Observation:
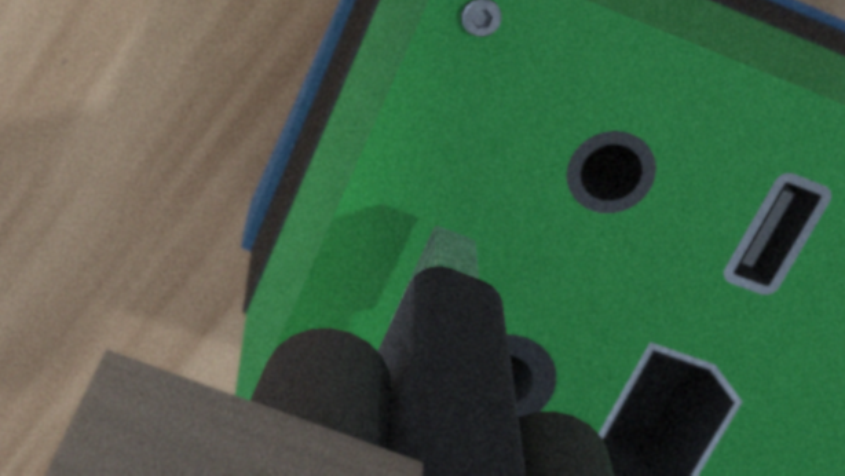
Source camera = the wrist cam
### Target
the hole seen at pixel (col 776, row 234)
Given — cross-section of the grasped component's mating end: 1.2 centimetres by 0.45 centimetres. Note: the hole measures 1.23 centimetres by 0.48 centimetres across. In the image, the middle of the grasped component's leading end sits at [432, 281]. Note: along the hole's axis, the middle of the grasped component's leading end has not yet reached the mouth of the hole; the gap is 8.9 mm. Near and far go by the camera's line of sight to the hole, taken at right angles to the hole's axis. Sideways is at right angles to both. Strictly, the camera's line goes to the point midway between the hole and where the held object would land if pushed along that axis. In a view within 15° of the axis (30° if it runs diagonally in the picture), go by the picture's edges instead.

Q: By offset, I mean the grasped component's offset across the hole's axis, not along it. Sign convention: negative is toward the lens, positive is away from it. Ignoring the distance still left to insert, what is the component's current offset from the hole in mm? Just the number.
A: -16.5
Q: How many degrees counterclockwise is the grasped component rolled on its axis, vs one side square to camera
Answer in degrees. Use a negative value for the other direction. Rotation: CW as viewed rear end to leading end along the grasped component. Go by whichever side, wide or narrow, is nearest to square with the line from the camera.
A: -24
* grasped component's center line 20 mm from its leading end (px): [434, 390]
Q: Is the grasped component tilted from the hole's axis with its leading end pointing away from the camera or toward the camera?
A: away
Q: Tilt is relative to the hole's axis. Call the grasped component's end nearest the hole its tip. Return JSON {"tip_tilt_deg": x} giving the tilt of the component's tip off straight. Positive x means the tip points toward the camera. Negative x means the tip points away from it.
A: {"tip_tilt_deg": -4}
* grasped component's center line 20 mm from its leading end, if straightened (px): [449, 398]
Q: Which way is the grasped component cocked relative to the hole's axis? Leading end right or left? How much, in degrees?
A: 2 deg right
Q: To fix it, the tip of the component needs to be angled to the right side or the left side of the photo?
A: It needs to be angled to the left side.
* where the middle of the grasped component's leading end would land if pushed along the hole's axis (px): [426, 240]
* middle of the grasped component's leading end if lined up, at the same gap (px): [806, 274]
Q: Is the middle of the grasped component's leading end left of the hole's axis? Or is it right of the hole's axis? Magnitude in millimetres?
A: 35.1 mm left
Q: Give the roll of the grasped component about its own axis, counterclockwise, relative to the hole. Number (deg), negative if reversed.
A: 0
